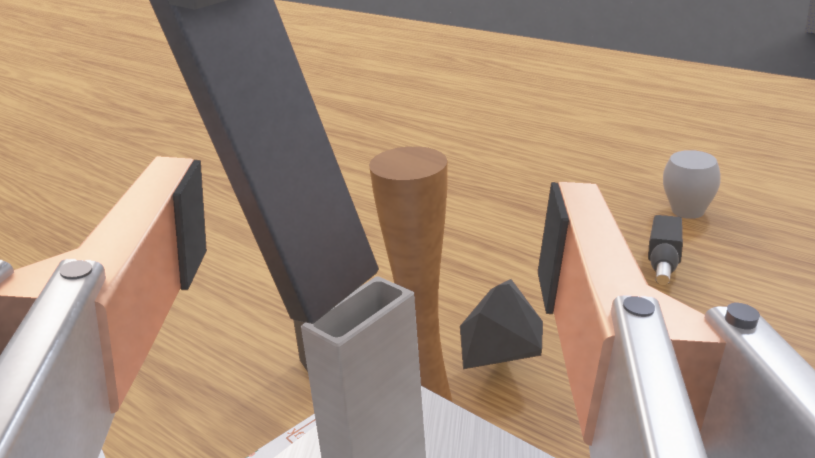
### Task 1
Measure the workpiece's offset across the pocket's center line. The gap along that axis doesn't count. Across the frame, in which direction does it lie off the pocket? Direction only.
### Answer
left

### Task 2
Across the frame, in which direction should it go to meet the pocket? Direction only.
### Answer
right

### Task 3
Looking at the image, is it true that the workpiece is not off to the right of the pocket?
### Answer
Yes

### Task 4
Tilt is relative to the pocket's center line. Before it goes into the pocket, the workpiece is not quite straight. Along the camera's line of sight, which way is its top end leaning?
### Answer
Away from the camera

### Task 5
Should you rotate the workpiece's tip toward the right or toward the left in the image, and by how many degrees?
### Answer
Toward the left, 14°

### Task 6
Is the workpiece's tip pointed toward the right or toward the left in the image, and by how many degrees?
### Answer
Toward the right, 14°

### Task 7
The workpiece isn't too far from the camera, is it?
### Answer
No, it isn't.

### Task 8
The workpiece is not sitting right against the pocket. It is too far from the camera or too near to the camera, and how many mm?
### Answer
Too near to the camera, by 13 mm.
